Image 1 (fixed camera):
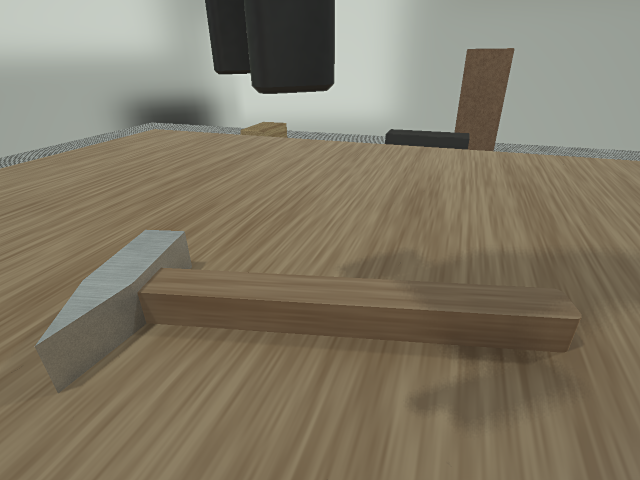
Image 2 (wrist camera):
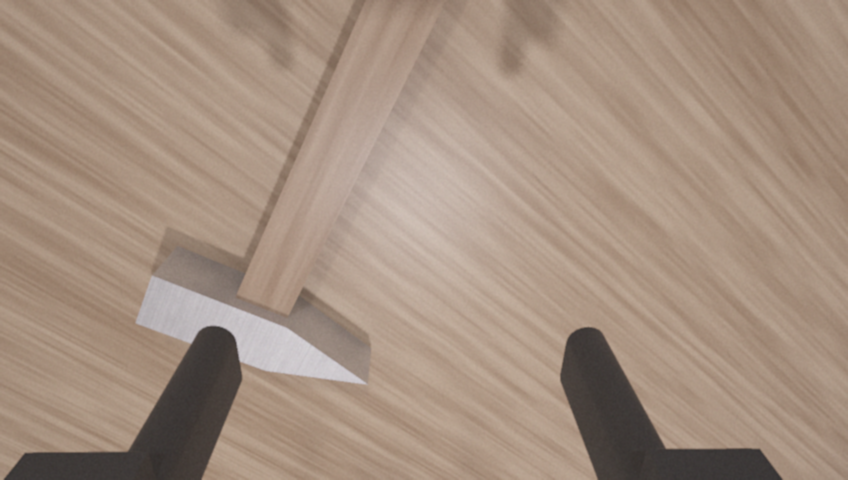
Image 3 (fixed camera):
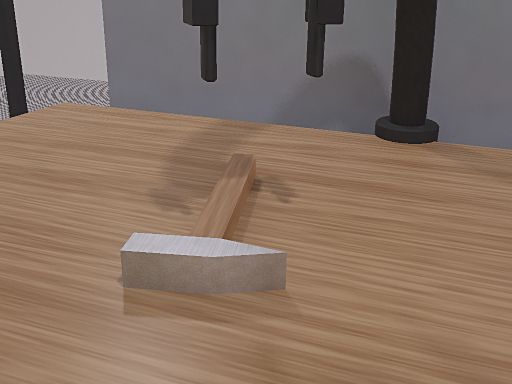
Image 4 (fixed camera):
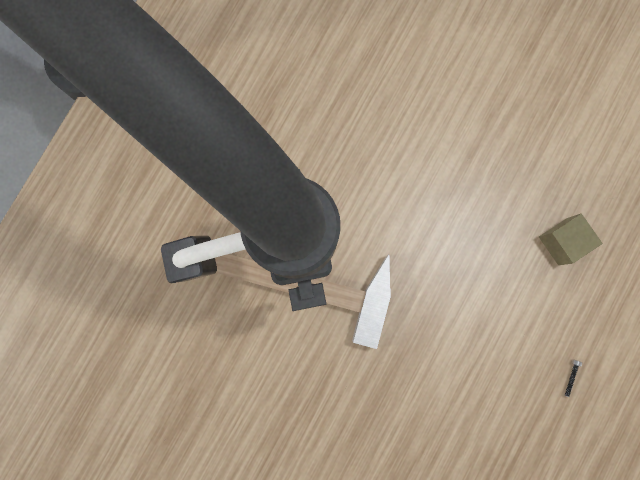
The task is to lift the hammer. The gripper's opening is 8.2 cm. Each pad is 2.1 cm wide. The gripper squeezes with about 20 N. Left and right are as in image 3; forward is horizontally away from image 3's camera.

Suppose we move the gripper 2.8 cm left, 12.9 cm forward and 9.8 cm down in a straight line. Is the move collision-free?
Yes
